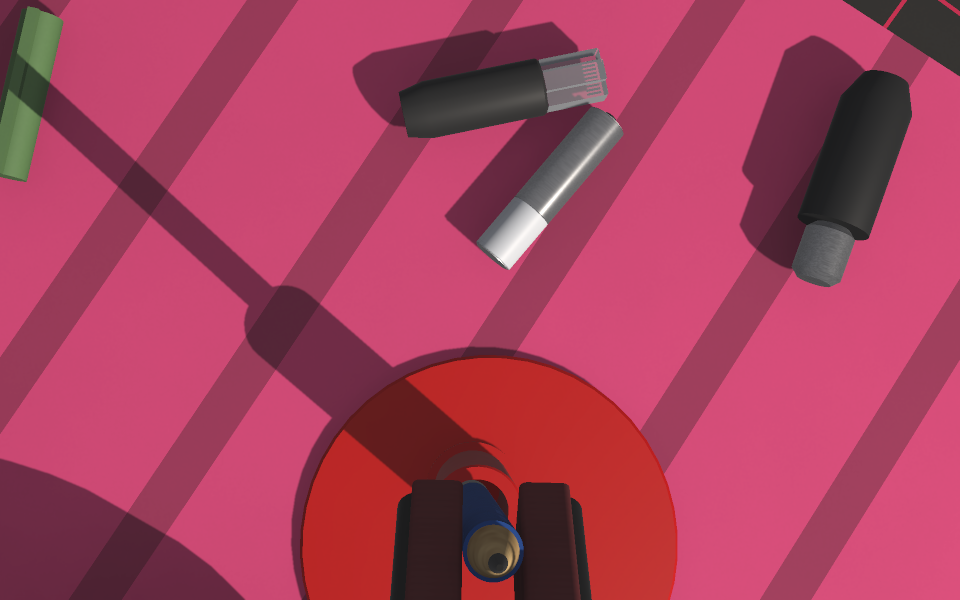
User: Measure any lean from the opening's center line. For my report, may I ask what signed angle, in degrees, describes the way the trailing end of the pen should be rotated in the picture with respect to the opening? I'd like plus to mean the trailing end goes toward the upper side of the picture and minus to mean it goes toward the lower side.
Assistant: -3°
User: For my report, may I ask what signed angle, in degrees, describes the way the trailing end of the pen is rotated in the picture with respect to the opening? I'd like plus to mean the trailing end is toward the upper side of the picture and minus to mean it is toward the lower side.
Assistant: +3°
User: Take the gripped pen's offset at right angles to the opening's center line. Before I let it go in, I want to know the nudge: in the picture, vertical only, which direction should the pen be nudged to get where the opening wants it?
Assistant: Down
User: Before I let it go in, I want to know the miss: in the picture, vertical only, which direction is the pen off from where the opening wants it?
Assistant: Up
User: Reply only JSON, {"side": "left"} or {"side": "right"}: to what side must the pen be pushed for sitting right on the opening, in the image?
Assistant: {"side": "right"}
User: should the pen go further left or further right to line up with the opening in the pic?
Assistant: further right
